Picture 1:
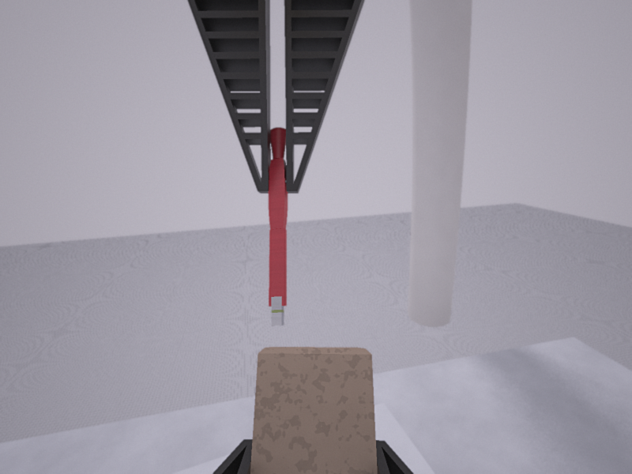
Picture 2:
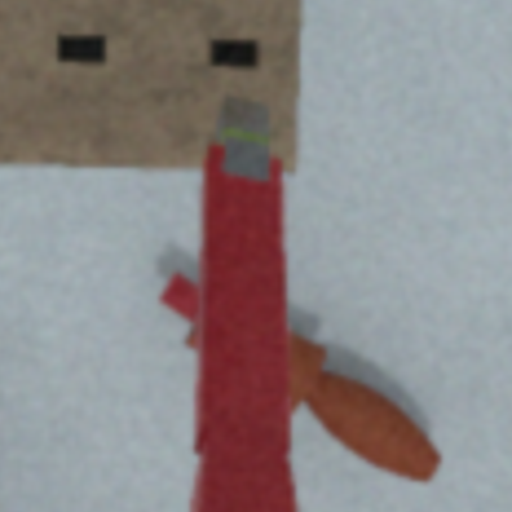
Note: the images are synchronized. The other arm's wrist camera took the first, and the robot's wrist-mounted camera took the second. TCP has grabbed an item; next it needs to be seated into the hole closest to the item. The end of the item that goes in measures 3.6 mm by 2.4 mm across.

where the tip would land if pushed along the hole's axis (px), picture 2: (246, 56)
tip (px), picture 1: (277, 325)
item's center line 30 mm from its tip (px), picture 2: (242, 412)
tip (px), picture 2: (242, 110)

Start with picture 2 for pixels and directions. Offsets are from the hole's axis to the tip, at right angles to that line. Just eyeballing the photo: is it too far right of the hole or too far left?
It's too far right.
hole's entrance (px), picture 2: (233, 53)
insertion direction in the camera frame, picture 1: [-0.01, 0.95, -0.32]

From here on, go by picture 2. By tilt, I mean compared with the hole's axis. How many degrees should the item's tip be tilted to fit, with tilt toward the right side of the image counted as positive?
2°
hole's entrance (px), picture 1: (279, 347)
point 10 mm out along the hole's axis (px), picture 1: (281, 315)
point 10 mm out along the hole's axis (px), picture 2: (227, 135)
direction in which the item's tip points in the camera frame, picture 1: [0.03, 0.96, -0.28]

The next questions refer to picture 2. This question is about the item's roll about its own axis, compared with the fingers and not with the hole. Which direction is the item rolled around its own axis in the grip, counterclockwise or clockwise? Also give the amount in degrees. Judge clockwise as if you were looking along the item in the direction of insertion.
Can't tell exactly from this view: probably between 34 degrees clockwise and 4 degrees clockwise. A closer look or another angle would help.
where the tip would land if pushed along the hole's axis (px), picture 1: (276, 347)

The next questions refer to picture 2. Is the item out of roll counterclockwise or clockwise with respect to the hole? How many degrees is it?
Can't tell exactly from this view: probably between 34 degrees clockwise and 4 degrees clockwise. I'd look again from closer, or from another side.
